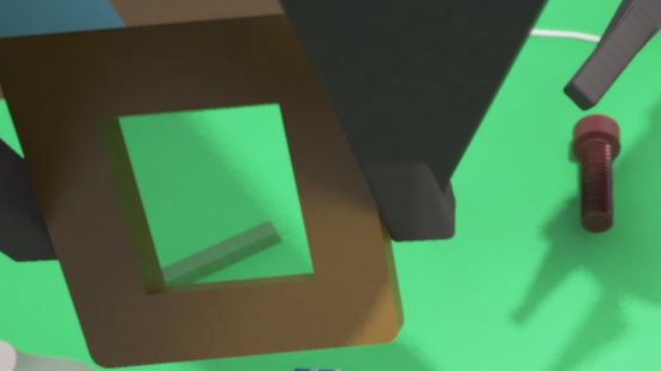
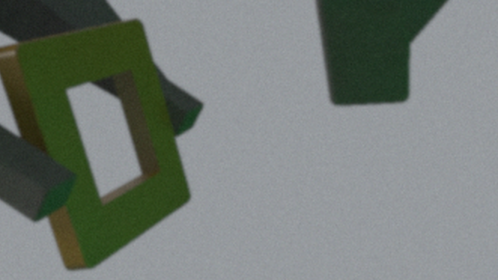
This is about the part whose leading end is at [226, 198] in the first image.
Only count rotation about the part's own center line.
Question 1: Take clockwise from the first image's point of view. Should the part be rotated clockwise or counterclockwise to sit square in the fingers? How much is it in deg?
Clockwise, 2°
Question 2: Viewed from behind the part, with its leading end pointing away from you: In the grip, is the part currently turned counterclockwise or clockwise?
Counterclockwise
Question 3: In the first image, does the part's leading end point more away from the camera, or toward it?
Away
